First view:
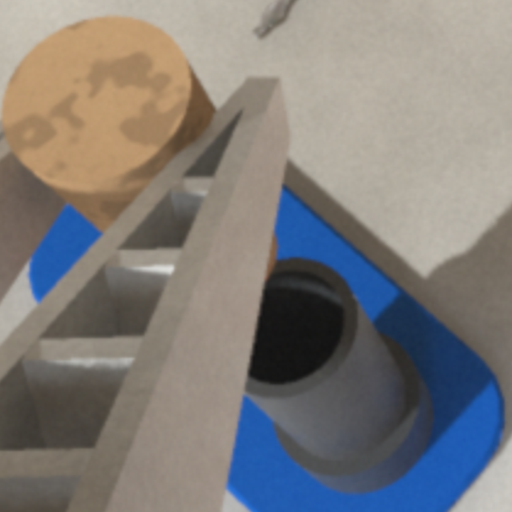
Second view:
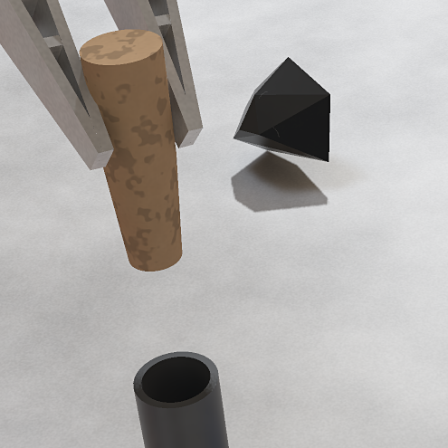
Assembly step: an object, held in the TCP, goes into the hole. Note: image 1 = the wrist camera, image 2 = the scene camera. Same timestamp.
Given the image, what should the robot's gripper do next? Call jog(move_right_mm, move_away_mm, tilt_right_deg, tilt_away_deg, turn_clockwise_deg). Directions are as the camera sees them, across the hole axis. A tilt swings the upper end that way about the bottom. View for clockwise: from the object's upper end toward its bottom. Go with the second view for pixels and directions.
jog(0.0, 0.0, 0, 0, 0)
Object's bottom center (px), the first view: (227, 254)
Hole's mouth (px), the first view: (286, 326)
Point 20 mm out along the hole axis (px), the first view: (247, 278)
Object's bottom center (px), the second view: (155, 255)
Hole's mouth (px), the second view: (175, 379)
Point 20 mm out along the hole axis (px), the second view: (161, 294)
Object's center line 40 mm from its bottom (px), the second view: (121, 52)
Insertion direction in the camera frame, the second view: [0.09, 0.86, 0.51]
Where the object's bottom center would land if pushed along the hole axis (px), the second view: (175, 379)
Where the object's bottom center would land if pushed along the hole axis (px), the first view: (286, 326)
